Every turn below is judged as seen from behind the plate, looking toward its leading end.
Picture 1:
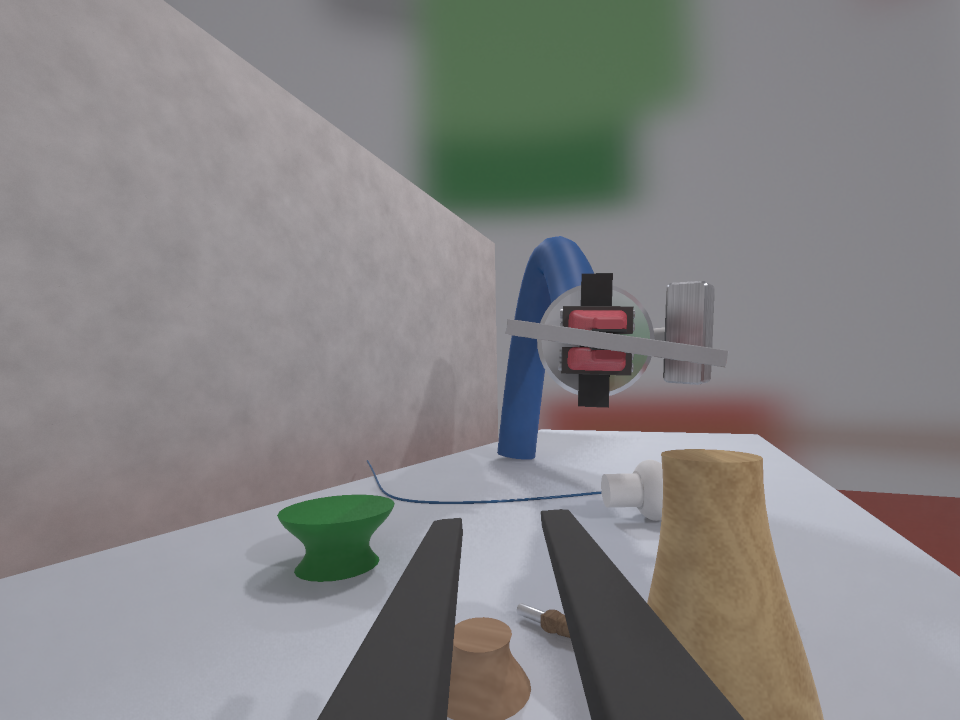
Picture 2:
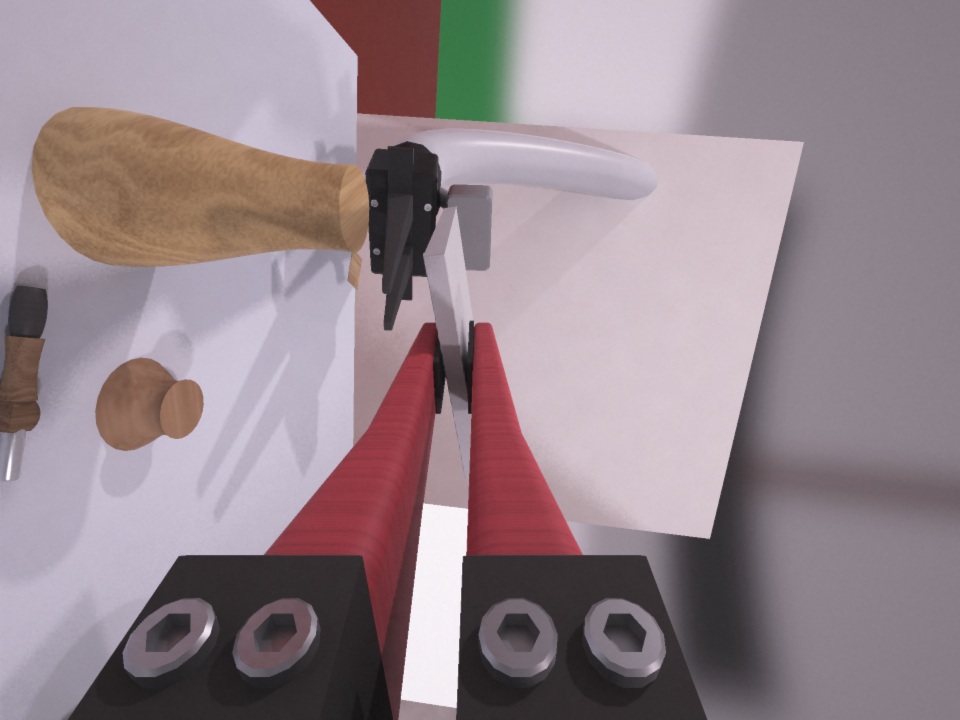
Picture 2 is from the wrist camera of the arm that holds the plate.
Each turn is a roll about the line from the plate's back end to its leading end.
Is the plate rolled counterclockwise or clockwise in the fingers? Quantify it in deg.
8 degrees counterclockwise
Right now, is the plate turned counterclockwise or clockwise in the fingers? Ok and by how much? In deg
8 degrees counterclockwise
